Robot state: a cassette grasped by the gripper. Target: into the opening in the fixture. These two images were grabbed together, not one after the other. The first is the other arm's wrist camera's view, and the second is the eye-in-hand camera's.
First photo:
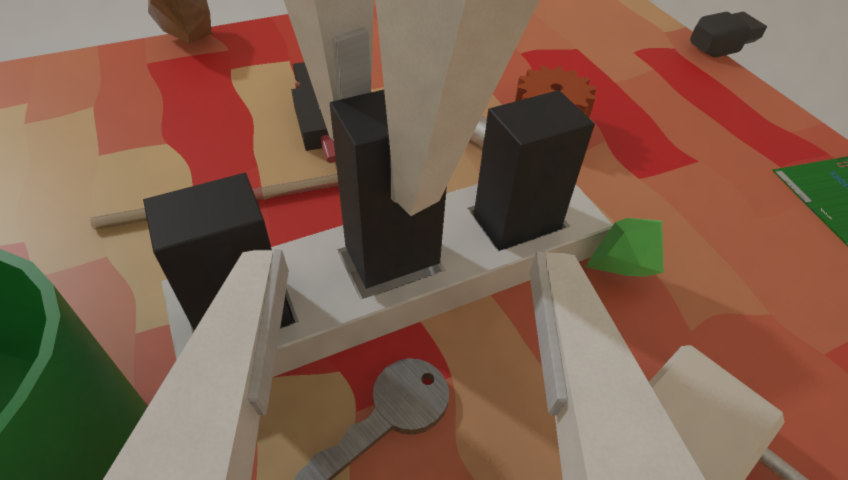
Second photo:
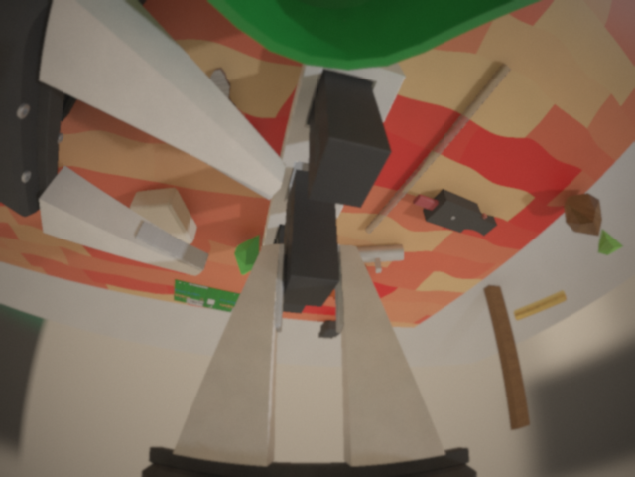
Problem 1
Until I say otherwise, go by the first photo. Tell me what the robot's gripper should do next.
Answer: It's lined up and straight, so push it straight in.
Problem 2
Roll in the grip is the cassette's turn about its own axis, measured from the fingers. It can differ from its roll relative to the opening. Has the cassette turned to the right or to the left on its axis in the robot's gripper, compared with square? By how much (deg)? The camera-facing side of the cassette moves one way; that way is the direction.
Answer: 13 degrees left
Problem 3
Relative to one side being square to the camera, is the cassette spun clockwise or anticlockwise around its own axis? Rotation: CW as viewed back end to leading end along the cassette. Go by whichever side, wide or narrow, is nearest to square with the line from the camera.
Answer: Anticlockwise
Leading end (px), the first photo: (392, 255)
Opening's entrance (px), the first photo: (390, 259)
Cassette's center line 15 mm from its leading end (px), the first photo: (391, 224)
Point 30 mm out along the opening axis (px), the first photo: (389, 193)
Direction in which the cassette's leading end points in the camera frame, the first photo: [-0.03, 0.66, 0.75]
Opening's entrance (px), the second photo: (310, 186)
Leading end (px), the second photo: (309, 190)
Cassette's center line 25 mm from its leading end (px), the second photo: (308, 230)
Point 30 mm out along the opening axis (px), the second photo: (309, 233)
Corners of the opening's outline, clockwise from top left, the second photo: (295, 162), (337, 170), (322, 206), (285, 200)
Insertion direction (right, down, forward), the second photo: [-0.01, -0.82, 0.58]
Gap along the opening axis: 3 mm
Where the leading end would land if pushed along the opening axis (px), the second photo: (309, 186)
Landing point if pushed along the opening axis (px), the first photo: (392, 260)
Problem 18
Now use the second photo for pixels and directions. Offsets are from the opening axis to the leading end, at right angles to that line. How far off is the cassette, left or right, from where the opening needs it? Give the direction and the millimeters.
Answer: 1 mm left
